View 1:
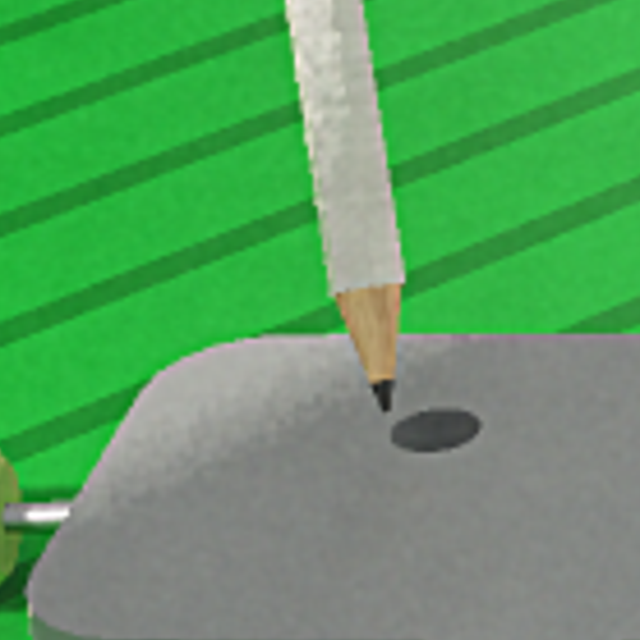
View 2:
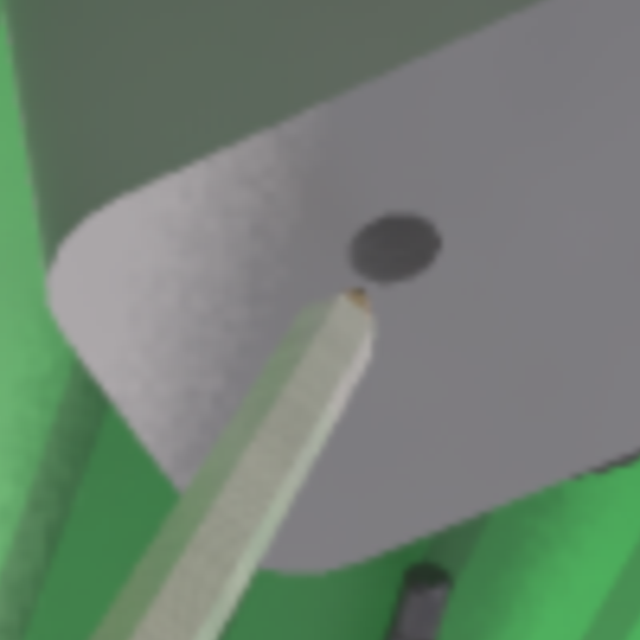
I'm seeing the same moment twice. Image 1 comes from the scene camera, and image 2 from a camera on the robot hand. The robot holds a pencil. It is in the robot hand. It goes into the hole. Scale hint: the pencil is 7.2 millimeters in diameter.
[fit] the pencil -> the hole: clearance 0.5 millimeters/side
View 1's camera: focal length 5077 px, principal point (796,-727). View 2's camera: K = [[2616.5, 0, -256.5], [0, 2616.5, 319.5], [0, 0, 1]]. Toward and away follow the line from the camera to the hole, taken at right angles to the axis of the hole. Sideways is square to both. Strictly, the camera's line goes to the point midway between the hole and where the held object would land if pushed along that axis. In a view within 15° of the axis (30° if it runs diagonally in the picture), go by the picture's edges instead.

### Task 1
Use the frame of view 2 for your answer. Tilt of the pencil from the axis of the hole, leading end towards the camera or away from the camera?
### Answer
away
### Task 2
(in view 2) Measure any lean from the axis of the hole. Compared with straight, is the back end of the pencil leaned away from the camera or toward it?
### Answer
Toward the camera
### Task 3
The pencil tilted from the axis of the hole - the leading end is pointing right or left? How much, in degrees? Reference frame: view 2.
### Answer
16° right
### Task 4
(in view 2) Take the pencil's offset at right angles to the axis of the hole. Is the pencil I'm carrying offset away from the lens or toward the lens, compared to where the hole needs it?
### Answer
It's offset away from the lens.
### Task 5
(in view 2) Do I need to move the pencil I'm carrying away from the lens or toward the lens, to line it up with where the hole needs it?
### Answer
I need to move it toward the lens.
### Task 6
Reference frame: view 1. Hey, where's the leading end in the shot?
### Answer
(386,411)
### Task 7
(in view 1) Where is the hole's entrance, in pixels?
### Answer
(435,430)
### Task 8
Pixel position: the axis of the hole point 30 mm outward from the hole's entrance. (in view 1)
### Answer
(400,126)
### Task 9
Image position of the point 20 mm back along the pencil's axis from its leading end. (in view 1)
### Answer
(353,192)
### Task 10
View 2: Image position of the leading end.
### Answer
(361,290)
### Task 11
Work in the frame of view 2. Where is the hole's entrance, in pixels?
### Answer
(394,248)
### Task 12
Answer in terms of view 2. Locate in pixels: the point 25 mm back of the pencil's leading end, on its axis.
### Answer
(301,391)
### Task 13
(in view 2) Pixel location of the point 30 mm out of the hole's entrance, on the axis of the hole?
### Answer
(468,485)
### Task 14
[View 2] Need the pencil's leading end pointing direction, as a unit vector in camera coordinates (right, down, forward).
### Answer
[0.40, -0.34, 0.85]
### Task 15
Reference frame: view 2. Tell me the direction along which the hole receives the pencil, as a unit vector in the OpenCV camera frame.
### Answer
[-0.02, -0.66, 0.75]
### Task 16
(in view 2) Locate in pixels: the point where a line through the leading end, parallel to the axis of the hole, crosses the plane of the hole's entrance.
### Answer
(356,274)
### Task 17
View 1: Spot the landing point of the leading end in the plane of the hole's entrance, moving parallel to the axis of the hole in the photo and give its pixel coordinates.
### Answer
(389,435)
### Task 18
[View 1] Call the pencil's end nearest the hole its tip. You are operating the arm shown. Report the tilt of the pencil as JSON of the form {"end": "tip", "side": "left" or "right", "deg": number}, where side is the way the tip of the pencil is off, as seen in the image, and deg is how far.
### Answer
{"end": "tip", "side": "right", "deg": 2}
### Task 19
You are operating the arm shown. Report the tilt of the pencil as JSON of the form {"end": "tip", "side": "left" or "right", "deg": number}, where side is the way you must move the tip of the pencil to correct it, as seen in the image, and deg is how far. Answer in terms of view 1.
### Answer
{"end": "tip", "side": "left", "deg": 2}
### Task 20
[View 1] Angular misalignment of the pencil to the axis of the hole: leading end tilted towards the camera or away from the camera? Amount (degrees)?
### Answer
31° towards
